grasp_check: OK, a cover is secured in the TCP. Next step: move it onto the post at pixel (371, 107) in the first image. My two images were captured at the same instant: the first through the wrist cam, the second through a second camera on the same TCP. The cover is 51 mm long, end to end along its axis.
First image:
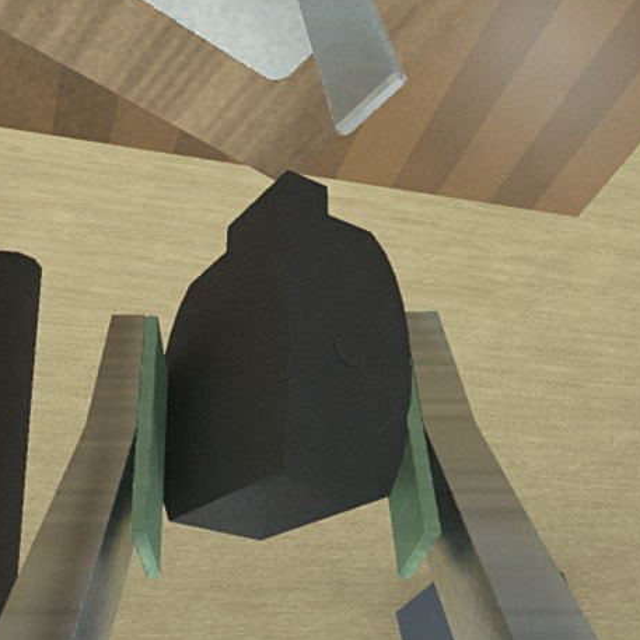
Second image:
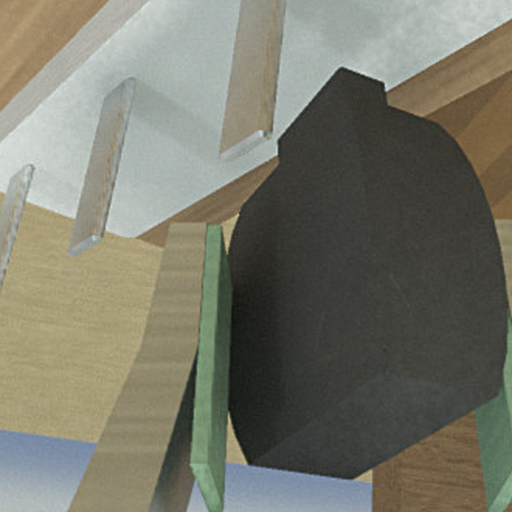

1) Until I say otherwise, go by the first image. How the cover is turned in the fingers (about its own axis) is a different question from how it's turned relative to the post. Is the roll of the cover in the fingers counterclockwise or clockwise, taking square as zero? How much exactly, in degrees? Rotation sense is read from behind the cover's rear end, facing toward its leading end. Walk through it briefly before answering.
Across its leading end, its midline runs from x=255, y=198 to x=295, y=214
Square in the fingers, that would run from x=251, y=206 to x=299, y=207
So it's rolled about 31° clockwise
So: clockwise, 31°
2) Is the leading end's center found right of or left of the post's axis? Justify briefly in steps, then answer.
Leading end at x=275, y=206, post at x=371, y=107
Gap along the axis ≈ 2.6 mm
Pushed straight on, it lands at x=273, y=196
Its miss has a component of 116.5 px left
Scale that way ≈ 6.07 px/mm
Offset = 116.5 / 6.07 = 19.2 mm
So: left
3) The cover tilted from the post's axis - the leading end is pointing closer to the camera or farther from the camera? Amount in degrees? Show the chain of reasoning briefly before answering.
If it were straight, the cover would be seen about 46° from end-on
It's seen about 53° from end-on
Its rear end leans 53 - 46 = 7° farther from the camera, so its leading end points closer to the camera
So: closer, 7°
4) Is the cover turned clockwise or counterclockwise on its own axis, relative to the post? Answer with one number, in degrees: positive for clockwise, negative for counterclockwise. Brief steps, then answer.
Across its leading end, its midline runs from x=255, y=198 to x=295, y=214
Matched to the post, that would run from x=257, y=196 to x=293, y=216
So it's rolled about 9° counterclockwise
So: -9
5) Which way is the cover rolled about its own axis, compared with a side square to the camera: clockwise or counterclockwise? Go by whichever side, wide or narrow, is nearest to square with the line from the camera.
clockwise
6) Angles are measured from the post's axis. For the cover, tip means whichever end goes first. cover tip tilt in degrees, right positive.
10
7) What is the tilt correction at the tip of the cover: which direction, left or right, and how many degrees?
Left, 10°
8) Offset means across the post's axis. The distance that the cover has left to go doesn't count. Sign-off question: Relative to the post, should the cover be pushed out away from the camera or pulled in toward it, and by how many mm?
In toward the camera, 13.6 mm
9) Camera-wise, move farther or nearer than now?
Nearer
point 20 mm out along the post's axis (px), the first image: x=401, y=194
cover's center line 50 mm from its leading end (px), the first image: x=270, y=502
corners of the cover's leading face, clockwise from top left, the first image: x=226, y=226, x=287, y=167, x=329, y=185, x=265, y=241
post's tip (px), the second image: x=243, y=150
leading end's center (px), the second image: x=328, y=112
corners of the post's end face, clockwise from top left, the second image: x=220, y=161, x=261, y=135, x=268, y=139, x=227, y=164
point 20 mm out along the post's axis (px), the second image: x=230, y=253
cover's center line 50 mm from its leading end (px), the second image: x=364, y=424
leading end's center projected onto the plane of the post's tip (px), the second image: x=329, y=98
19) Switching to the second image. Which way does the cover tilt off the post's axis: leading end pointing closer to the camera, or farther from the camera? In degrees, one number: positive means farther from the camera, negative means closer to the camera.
9
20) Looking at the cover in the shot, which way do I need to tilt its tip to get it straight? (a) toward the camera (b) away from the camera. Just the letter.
a
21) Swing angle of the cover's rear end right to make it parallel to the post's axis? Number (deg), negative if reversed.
-7
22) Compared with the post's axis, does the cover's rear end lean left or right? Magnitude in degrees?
right, 7°
